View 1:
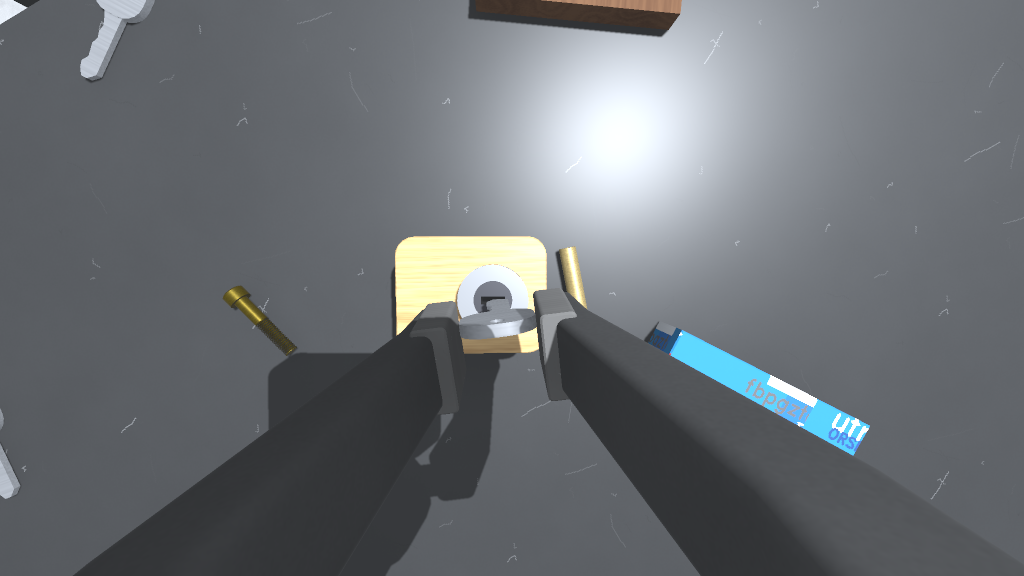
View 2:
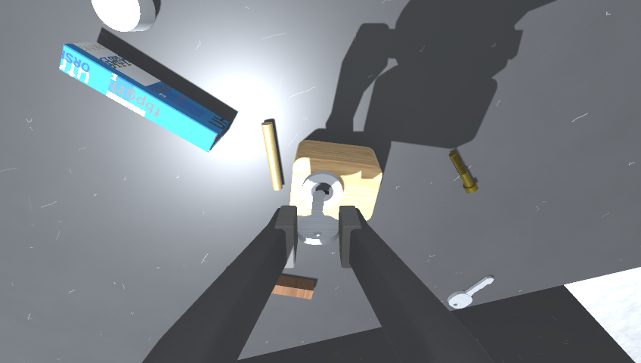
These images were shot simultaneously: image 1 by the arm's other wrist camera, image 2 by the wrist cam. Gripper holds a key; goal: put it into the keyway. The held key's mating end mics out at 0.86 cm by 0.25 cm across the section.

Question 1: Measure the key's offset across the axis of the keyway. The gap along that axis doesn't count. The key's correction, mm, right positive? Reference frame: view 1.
-1.4 mm

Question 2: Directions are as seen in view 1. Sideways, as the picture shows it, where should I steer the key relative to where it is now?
Further left

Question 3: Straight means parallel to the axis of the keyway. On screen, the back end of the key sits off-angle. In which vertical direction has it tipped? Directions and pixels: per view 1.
Down

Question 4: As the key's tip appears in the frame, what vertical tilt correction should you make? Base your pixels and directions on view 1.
Tip tilted down

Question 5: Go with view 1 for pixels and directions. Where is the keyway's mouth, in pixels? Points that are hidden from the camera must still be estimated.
[492, 300]

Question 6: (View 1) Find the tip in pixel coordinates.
[496, 302]

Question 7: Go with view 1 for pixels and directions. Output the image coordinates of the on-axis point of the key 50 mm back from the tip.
[498, 330]

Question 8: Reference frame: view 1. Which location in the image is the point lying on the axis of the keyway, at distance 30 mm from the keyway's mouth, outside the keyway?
[490, 310]

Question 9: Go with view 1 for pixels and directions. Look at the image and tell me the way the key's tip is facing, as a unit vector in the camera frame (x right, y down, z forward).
[-0.04, -0.11, 0.99]

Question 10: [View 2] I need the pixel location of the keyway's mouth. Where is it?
[322, 192]

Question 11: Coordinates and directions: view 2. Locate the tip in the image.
[320, 191]

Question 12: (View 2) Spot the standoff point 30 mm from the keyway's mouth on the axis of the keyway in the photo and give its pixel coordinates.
[321, 220]

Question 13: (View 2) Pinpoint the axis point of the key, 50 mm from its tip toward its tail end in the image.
[317, 241]

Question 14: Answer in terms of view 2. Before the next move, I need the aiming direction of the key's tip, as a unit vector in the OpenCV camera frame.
[0.04, -0.46, 0.89]

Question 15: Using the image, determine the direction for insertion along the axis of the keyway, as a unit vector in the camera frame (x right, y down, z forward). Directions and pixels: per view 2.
[0.02, -0.49, 0.87]

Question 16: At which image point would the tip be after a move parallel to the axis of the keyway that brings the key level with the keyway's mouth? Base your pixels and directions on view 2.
[320, 190]

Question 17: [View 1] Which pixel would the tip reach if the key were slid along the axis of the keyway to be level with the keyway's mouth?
[496, 302]

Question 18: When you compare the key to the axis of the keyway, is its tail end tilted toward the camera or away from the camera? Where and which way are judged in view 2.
toward

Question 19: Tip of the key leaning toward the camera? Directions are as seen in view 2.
No

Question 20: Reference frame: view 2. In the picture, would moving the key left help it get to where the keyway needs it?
No

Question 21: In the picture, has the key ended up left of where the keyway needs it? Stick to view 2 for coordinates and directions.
Yes
